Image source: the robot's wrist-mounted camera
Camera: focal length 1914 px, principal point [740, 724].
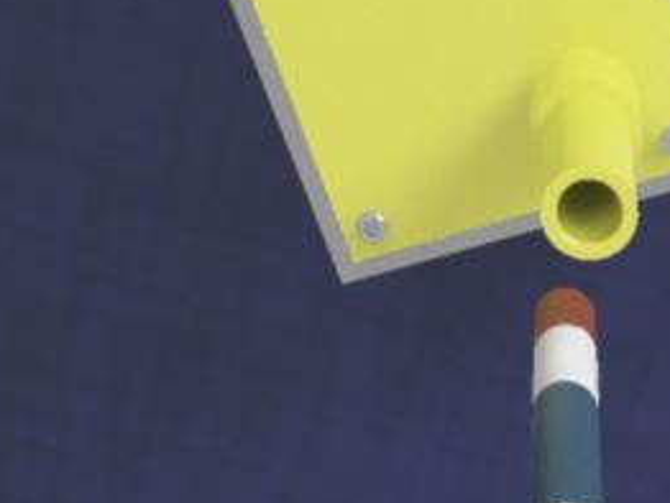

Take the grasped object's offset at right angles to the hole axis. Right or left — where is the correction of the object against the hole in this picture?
Right

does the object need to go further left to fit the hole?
no
